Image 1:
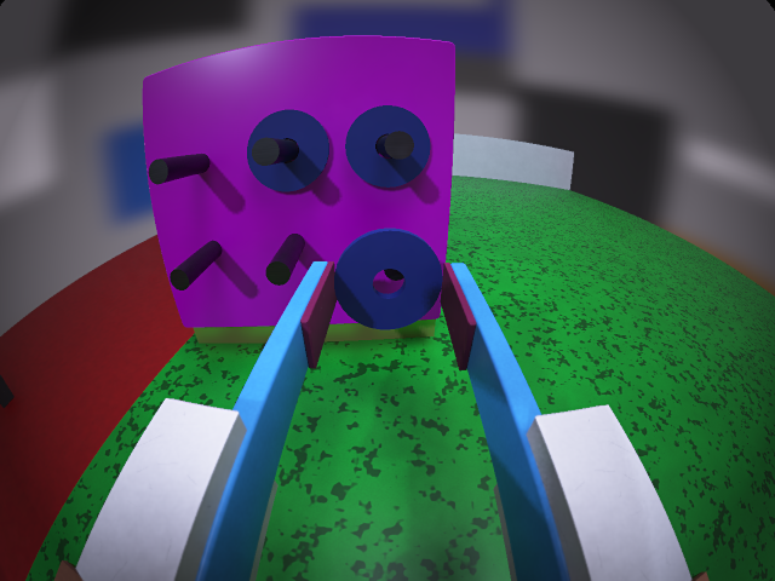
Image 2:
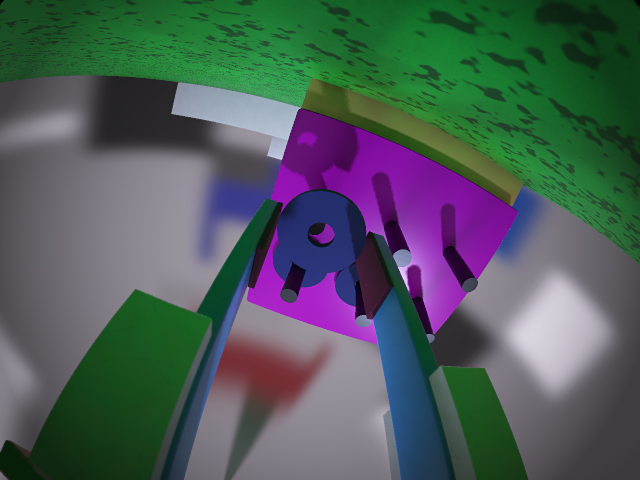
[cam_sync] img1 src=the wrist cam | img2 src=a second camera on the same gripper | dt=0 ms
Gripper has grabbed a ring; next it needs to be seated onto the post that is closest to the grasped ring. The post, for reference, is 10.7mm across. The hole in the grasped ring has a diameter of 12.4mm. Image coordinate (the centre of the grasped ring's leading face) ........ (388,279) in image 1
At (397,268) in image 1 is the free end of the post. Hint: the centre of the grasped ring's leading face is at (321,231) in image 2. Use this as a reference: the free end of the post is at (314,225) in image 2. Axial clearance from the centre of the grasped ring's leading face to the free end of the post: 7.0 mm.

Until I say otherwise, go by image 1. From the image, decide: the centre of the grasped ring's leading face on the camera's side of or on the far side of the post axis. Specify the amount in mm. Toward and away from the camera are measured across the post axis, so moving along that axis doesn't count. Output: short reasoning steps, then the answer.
Image 1: leading end at (388,279), post at (397,268)
Image 2: leading end at (321,231), post at (314,225)
Let g be the gap along the axis, d the offset away from image 1's camera, and s the offset to the right in image 1
s ≈ -4.6 mm
In image 1 it looks 2.8 mm out along the axis: 0.41 g + 0.91 d + 0.04 s = 2.8
In image 2 it looks 1.5 mm out along the axis: 0.41 g - 0.88 d + 0.26 s = 1.5
Solving: g = 6.9 mm, d = 0.2 mm
Answer: Far side, 0.2 mm

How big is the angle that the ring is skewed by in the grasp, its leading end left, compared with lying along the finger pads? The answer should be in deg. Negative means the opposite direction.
7

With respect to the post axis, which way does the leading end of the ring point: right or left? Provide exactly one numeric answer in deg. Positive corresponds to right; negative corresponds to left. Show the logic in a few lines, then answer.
Leading end at (388,279)
10 mm back along its center line: (391,291)
If it were straight, that would be at (391,291)
The difference has a component of 0.0 px right
At about 2.82 px/mm, that's 0.0 / 2.82 = 0.0 mm
Its tail end leans asin(0.0 / 10) = 0° that way
Answer: 0

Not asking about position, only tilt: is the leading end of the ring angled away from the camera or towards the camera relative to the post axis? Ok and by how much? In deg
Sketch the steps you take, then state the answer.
Leading end at (388,279)
10 mm back along its center line: (391,291)
If it were straight, that would be at (391,291)
The difference has a component of 0.0 px away from the camera
At about 2.5 px/mm, that's 0.0 / 2.5 = 0.0 mm
Its tail end leans asin(0.0 / 10) = 0° that way
Answer: 0°
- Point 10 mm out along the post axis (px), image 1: (400,278)
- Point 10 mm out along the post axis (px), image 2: (311,233)
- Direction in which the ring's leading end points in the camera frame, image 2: [0.13, -0.45, 0.88]
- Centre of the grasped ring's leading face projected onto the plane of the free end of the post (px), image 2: (323,225)
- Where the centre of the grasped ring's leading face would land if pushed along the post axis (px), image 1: (386,272)
